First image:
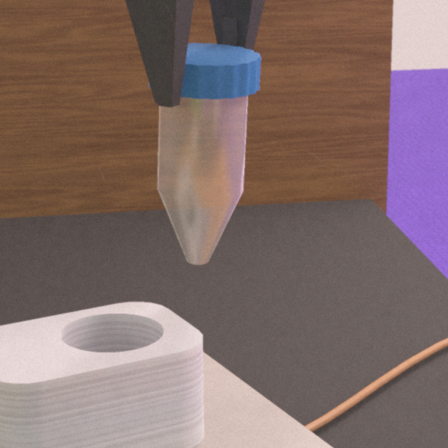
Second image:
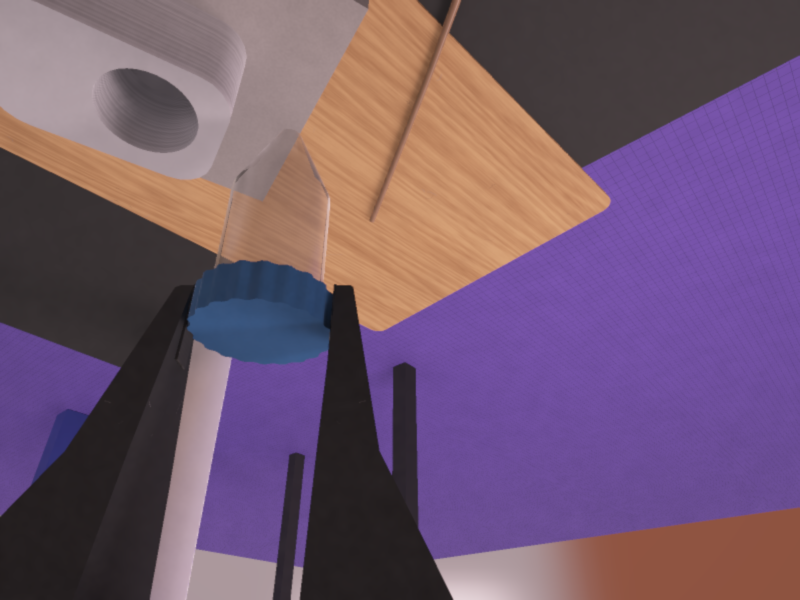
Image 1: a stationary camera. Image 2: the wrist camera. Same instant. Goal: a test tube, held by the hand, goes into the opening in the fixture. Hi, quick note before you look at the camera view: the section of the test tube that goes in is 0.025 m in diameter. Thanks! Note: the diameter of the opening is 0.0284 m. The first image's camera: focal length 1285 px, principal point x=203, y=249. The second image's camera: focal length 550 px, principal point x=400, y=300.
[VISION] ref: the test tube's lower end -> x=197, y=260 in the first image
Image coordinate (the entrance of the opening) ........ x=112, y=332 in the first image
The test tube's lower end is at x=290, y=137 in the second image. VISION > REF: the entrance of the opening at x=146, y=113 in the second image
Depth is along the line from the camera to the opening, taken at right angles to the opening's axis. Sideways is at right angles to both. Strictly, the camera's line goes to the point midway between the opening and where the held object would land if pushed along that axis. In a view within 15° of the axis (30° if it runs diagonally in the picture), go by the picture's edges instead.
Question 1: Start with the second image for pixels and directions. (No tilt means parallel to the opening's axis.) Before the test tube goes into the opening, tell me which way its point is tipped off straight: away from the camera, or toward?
Toward
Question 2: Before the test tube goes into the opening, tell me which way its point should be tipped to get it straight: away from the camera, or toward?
Away
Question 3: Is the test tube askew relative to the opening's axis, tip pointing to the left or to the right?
left
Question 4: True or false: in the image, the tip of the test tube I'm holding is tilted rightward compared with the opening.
False
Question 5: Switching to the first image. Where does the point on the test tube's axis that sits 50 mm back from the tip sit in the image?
x=203, y=95
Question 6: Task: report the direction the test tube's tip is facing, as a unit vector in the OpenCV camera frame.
[-0.04, 0.94, 0.34]
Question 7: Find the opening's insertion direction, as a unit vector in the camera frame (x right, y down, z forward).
[0.01, 0.95, 0.31]
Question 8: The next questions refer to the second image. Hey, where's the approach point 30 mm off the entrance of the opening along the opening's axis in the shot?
x=115, y=188
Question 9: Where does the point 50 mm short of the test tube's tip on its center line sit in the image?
x=268, y=289
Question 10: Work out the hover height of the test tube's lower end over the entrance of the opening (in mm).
8.4 mm
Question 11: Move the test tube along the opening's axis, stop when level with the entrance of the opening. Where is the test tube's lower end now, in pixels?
x=293, y=118
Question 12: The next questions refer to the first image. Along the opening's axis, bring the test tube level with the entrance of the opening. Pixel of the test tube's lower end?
x=197, y=287
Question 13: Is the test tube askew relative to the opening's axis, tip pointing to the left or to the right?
left
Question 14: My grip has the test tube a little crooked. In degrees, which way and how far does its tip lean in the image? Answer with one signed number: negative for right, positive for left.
3°
